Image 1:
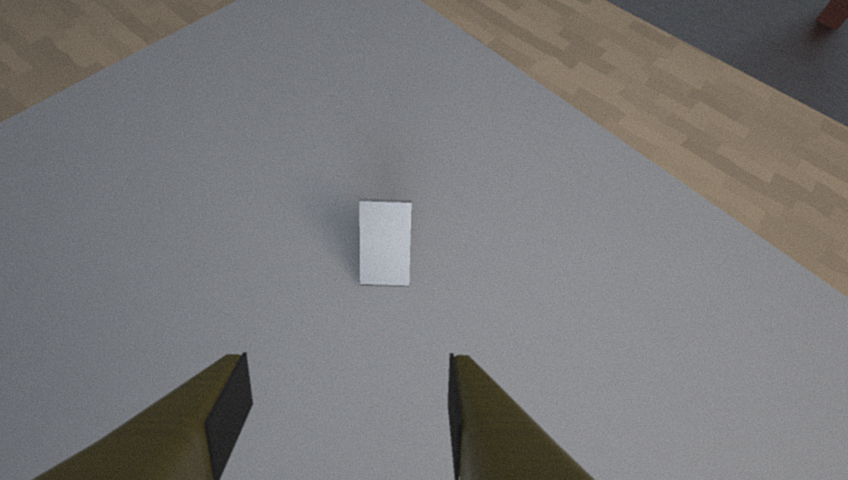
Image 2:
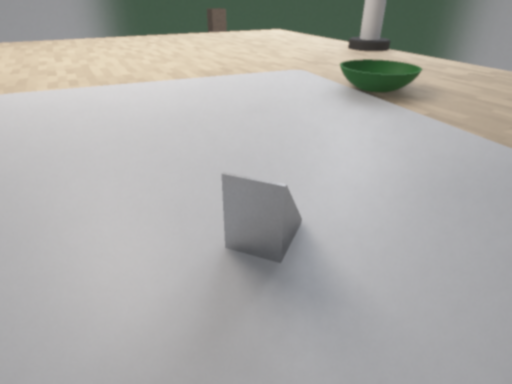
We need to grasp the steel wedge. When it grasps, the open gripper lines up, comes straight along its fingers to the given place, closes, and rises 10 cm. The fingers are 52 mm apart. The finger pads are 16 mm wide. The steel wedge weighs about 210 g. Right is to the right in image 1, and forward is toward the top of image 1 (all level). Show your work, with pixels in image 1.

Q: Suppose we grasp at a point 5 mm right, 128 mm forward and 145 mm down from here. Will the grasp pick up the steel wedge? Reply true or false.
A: Open fingertips: (354, 230) and (436, 231)
Their height above the table: 14 mm
Way in: clear.
The fingers overlap it by 17 mm from their tips.
Width at the pads: 29 mm
Once gripped, the pads press on it head-on.
Weight: about 210 g
Center of mass: (386, 241)
The pads can hold that.
Answer: true
